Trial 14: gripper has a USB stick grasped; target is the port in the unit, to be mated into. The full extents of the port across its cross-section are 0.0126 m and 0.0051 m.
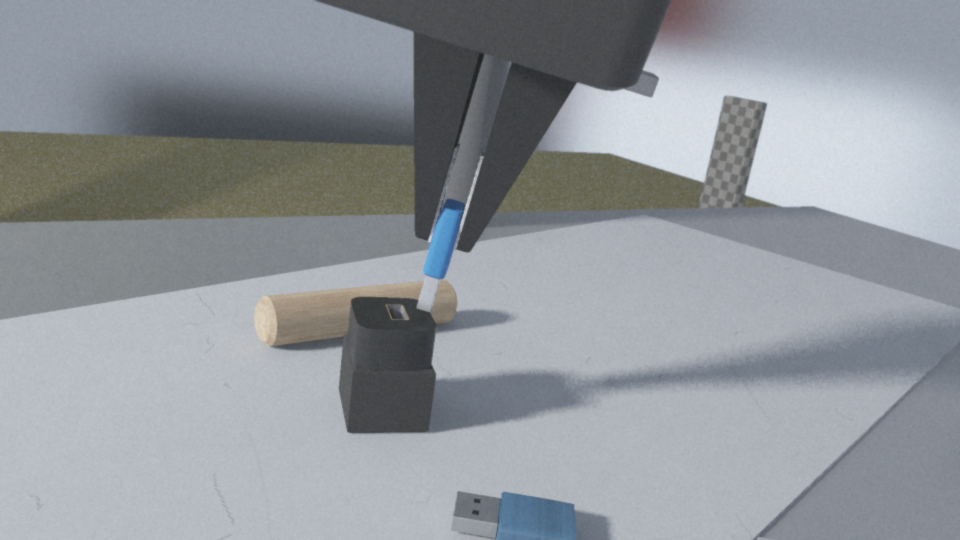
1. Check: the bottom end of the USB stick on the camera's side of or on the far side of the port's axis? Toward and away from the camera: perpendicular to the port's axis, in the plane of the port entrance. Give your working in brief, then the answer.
Leading end at (425, 303), port at (397, 312)
Gap along the axis ≈ 3.3 mm
Pushed straight in, it lands at (424, 313)
Its miss has a component of 2.0 px away from the camera
Scale that way ≈ 1.12 px/mm
Offset = 2.0 / 1.12 = 1.8 mm
=> Far side

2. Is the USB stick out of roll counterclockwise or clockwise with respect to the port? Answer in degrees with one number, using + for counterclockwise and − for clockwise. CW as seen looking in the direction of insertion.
-19

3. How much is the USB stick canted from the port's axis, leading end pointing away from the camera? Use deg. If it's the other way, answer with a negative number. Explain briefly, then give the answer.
Leading end at (425, 303)
30 mm back along its center line: (450, 218)
If it were straight, that would be at (437, 213)
The difference has a component of 1.5 px towards the camera
At about 0.78 px/mm, that's 1.5 / 0.78 = 1.9 mm
Its upper end leans asin(1.9 / 30) = 4° that way, so its leading end points away from the camera
=> 4

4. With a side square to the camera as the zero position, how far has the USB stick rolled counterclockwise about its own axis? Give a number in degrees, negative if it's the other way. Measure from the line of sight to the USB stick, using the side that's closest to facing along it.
-2
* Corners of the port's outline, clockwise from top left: (386, 304), (401, 305), (408, 319), (392, 319)
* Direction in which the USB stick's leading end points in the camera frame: [-0.28, 0.90, 0.34]
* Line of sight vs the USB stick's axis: 66°
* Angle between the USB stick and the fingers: 0°
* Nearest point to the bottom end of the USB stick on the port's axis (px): (398, 302)
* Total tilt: 9°
